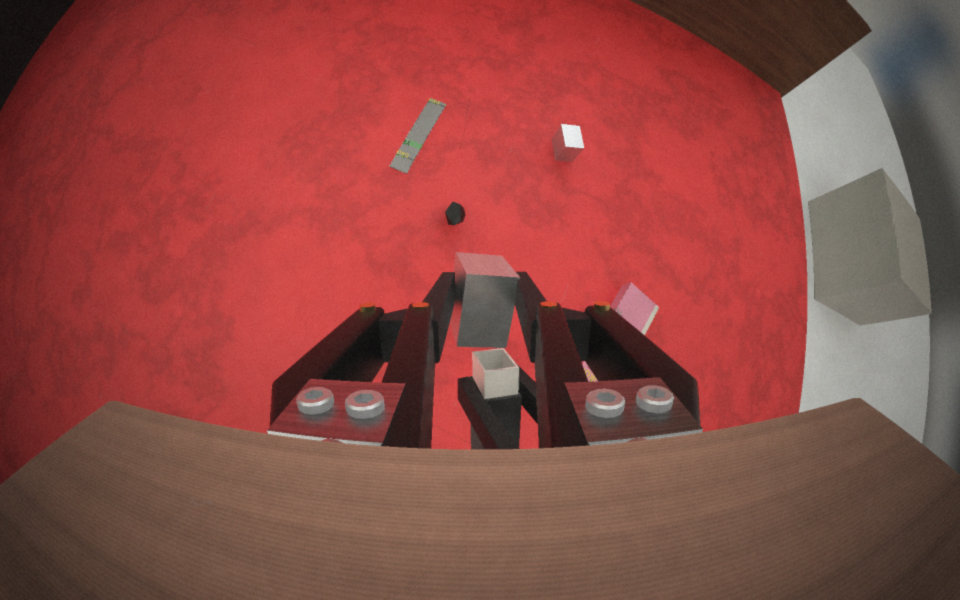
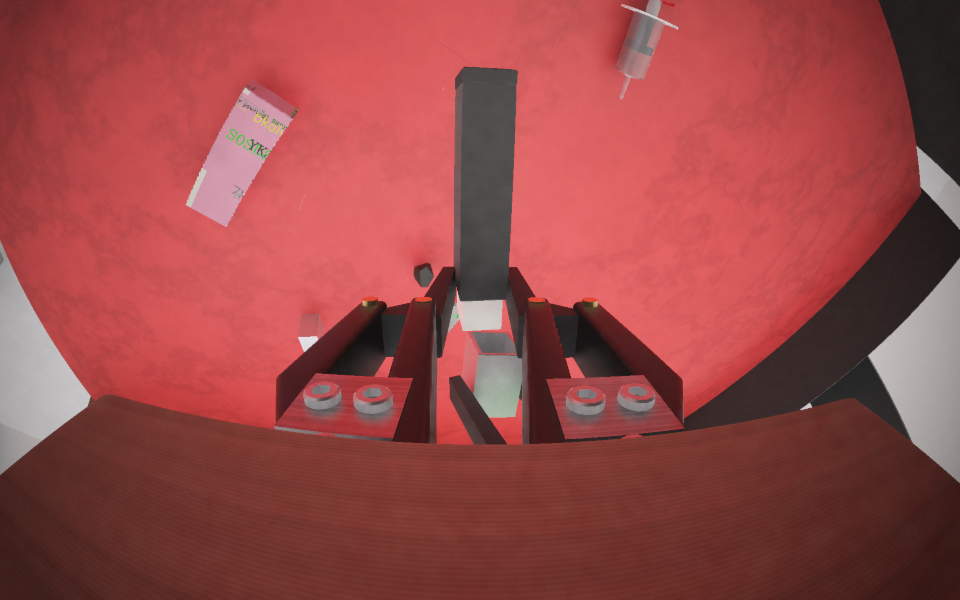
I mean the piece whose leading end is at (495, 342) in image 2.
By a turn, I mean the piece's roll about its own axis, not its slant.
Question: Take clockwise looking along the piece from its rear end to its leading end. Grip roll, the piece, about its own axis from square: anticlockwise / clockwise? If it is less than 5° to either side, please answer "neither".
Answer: Anticlockwise
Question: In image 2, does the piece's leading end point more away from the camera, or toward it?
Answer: Toward
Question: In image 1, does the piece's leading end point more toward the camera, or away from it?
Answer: Away
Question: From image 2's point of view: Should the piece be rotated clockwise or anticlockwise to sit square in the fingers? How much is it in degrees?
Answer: Anticlockwise, 12°
